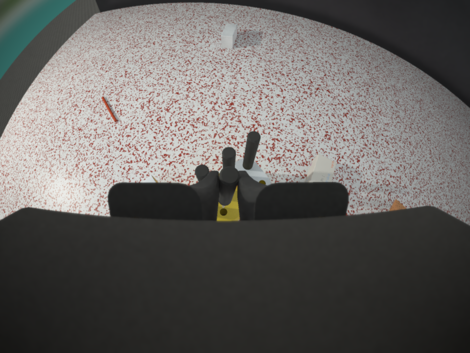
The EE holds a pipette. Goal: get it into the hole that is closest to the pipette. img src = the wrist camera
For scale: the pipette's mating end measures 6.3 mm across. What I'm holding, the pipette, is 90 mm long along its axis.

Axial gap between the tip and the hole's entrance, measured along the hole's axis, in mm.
Unclear from nearly end-on: about 0 to 15 mm. A side view would help.
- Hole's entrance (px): [223, 212]
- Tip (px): [223, 207]
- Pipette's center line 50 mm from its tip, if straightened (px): [221, 192]
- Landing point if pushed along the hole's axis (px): [223, 207]
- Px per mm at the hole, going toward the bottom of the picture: 1.1

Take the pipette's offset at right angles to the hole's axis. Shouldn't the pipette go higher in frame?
No

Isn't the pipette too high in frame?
Yes
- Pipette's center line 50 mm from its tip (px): [225, 194]

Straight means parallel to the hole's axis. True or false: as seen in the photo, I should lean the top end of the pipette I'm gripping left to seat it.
True

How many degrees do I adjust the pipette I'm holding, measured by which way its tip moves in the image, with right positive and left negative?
3°
